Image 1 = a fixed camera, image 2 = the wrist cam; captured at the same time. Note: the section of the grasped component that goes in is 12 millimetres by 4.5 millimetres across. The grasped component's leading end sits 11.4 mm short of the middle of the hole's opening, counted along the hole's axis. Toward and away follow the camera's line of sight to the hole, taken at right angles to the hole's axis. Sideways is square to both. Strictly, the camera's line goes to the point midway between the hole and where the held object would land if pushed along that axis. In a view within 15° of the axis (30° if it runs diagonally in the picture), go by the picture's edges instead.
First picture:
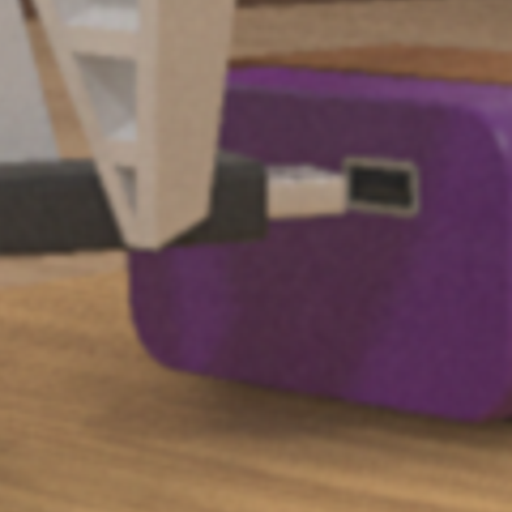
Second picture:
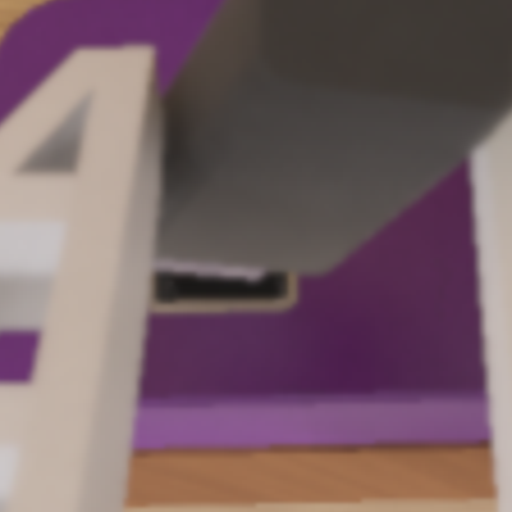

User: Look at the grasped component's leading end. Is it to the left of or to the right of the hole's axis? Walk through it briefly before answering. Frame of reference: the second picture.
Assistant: Leading end at (193, 247), hole at (220, 274)
Gap along the axis ≈ 11.4 mm
Pushed straight in, it lands at (205, 281)
Its miss has a component of 16.4 px to the left
Scale that way ≈ 10.85 px/mm
Offset = 16.4 / 10.85 = 1.5 mm
=> Left
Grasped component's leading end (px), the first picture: (327, 189)
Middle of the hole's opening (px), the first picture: (380, 186)
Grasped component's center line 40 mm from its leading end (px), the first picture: (43, 207)
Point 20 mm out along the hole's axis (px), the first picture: (273, 199)
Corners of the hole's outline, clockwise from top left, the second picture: (155, 248), (287, 245), (287, 300), (152, 303)
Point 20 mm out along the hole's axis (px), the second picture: (200, 209)
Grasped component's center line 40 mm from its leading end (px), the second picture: (345, 79)
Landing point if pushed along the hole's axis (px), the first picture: (387, 181)

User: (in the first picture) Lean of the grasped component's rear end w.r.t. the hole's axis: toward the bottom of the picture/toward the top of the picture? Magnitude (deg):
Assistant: Up, 3°

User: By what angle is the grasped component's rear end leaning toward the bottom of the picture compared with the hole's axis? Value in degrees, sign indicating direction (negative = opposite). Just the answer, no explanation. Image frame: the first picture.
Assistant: -3

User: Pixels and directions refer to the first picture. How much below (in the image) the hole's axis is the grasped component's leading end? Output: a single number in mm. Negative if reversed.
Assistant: -0.5
